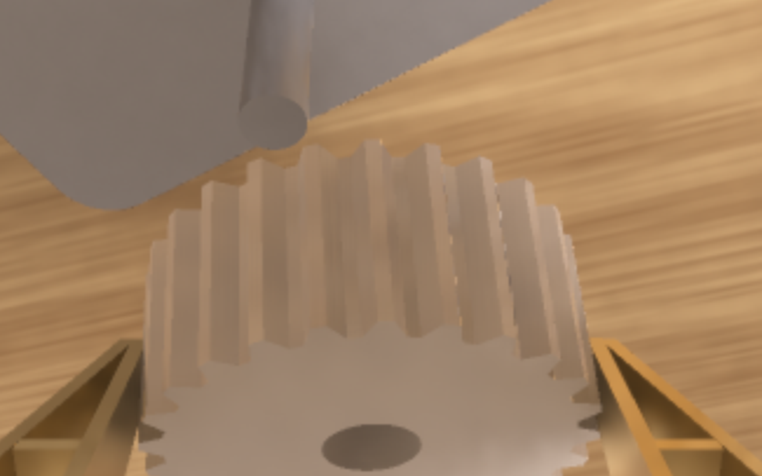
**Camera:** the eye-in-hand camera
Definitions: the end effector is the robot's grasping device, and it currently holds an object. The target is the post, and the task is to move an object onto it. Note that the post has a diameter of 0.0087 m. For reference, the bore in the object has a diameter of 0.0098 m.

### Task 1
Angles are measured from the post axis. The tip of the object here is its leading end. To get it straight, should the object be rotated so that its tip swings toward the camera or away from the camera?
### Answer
Away from the camera
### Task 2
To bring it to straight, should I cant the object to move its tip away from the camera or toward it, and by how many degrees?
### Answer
Tip away from the camera, 9°
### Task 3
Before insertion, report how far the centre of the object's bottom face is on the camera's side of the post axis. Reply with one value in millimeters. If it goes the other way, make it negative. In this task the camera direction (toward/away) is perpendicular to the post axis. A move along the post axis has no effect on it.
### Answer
4.9
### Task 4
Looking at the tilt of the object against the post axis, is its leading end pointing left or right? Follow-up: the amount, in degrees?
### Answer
Left, 4°
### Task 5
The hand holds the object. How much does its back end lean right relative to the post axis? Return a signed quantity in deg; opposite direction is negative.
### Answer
4
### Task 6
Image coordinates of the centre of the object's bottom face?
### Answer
(360, 281)
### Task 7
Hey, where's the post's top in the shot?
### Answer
(272, 122)
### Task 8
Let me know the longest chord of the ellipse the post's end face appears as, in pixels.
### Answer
70 px
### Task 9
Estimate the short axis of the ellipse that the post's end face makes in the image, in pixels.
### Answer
55 px
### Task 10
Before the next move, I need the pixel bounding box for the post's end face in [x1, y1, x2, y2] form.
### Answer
[237, 94, 307, 149]
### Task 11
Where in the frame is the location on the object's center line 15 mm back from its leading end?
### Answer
(368, 404)
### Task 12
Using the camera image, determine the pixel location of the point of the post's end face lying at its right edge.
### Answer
(307, 124)
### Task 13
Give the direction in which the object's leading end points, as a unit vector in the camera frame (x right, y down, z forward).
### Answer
[-0.06, -0.84, 0.55]
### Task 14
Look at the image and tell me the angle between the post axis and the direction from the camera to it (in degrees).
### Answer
39°
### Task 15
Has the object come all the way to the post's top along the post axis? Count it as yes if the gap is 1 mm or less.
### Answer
No
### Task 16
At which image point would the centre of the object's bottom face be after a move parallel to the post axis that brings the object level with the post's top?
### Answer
(361, 95)
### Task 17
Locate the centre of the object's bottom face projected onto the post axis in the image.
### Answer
(258, 308)
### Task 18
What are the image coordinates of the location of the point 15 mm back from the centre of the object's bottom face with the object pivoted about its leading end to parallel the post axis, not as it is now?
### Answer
(360, 390)
